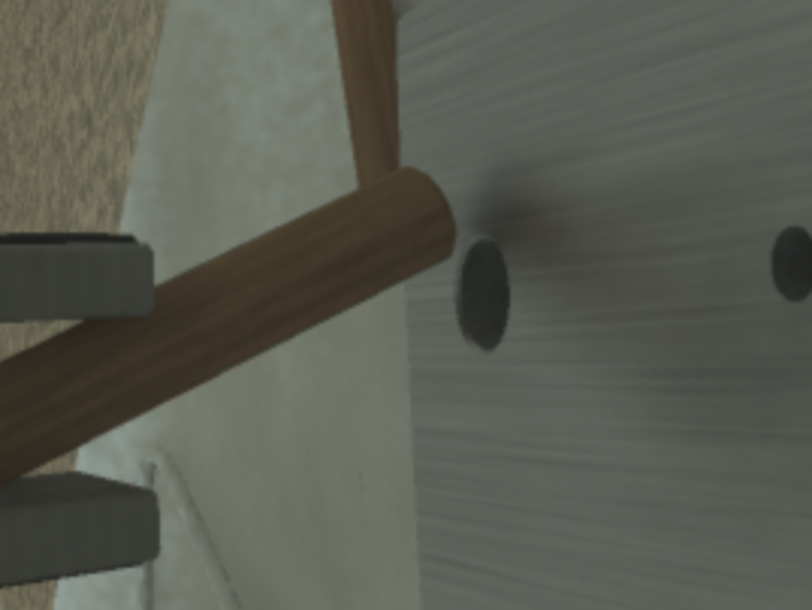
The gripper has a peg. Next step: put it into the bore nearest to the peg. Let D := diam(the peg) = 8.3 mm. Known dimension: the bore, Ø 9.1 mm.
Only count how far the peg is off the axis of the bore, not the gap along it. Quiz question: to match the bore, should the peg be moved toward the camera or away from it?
Toward it

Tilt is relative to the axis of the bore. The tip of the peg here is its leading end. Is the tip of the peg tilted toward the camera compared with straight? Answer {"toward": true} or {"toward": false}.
{"toward": true}

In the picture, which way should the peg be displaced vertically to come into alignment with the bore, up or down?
Down

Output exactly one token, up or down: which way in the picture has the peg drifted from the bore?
up

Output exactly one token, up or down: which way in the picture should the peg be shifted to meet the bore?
down

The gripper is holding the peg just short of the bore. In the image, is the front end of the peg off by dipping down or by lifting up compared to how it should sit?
up

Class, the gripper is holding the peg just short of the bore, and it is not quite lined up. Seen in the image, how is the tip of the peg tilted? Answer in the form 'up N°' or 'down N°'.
up 24.0°
